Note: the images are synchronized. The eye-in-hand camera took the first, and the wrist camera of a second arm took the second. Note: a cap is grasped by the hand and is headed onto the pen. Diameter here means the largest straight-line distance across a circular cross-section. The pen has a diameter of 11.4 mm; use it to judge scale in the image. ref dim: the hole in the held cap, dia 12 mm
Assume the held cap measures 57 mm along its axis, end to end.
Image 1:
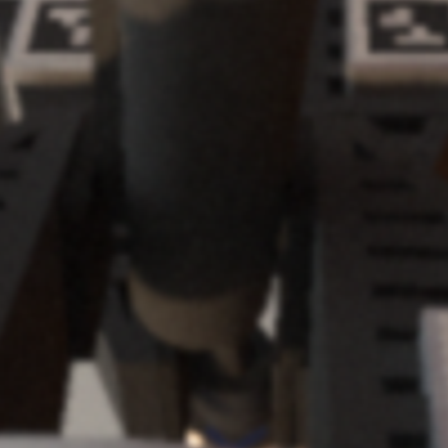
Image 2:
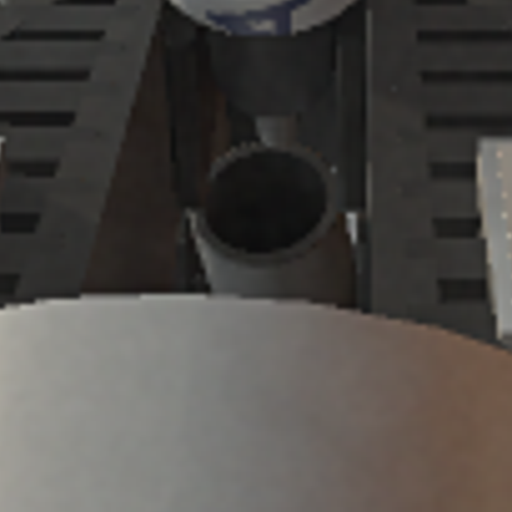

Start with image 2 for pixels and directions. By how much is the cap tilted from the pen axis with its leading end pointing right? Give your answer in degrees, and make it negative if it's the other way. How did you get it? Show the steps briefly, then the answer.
Leading end at [265, 200]
10 mm back along its center line: [279, 259]
If it were straight, that would be at [270, 251]
The difference has a component of 8.8 px right
At about 10.0 px/mm, that's 8.8 / 10.0 = 0.9 mm
Its back end leans asin(0.9 / 10) = 5° that way, so its leading end points left
=> -5
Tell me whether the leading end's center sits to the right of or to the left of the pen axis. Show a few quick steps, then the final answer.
Leading end at [265, 200], pen at [279, 132]
Gap along the axis ≈ 11.7 mm
Pushed straight on, it lands at [258, 134]
Its miss has a component of 20.3 px left
Scale that way ≈ 11.29 px/mm
Offset = 20.3 / 11.29 = 1.8 mm
=> Left
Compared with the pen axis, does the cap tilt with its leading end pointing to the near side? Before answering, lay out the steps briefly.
Leading end at [265, 200]
10 mm back along its center line: [279, 259]
If it were straight, that would be at [270, 251]
The difference has a component of 9.4 px to the near side
At about 8.85 px/mm, that's 9.4 / 8.85 = 1.1 mm
Its back end leans asin(1.1 / 10) = 6° that way, so its leading end points to the far side
=> No
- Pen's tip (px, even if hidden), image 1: [225, 324]
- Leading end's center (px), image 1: [201, 285]
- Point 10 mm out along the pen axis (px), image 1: [219, 293]
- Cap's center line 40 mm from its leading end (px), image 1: [214, 60]
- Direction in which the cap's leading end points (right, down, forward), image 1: [-0.07, 0.54, 0.84]
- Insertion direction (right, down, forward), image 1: [0.03, 0.46, 0.89]
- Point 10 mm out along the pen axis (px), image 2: [283, 190]
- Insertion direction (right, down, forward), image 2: [0.00, -0.64, -0.77]
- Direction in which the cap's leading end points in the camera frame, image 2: [-0.10, -0.71, -0.70]
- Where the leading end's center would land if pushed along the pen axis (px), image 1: [209, 323]
